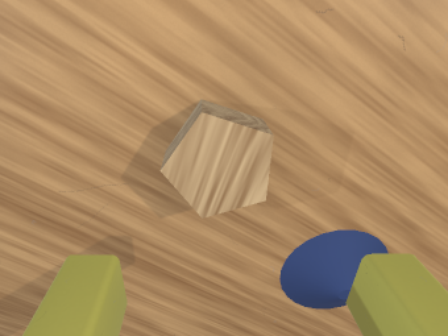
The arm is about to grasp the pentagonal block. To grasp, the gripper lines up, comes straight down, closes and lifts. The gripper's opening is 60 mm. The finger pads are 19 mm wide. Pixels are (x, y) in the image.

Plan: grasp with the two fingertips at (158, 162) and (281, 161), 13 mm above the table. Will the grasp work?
Yes
